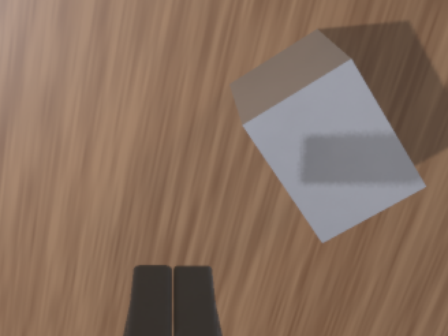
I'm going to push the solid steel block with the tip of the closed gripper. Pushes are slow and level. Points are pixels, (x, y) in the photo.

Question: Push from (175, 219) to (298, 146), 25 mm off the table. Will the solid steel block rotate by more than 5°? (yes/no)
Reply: no
